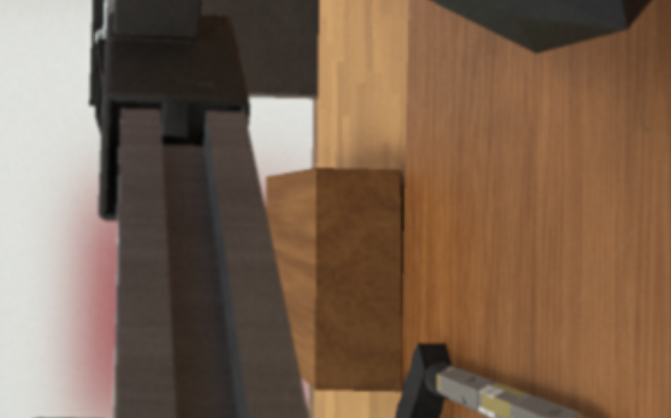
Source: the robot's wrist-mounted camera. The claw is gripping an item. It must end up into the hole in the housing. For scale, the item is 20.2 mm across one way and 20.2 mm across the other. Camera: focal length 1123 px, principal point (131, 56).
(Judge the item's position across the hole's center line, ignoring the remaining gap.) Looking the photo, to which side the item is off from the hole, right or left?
Right
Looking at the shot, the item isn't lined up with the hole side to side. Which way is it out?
Right
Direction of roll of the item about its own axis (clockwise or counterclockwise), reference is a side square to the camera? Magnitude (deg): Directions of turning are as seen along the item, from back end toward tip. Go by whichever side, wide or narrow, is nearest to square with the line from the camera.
clockwise, 6.9°
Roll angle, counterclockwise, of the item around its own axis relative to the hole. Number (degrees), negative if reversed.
0.8
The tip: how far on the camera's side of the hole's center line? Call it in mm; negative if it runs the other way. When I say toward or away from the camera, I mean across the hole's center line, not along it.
6
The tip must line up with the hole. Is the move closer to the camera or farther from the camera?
farther
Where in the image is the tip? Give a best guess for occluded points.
(179, 161)
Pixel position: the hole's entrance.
(172, 162)
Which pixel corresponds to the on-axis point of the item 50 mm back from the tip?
(195, 353)
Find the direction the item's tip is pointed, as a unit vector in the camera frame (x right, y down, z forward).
[0.00, -0.39, 0.92]
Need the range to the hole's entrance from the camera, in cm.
20.0 cm
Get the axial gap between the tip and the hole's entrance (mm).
11 mm
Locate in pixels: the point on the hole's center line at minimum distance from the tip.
(175, 194)
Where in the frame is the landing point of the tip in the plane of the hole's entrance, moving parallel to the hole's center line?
(177, 131)
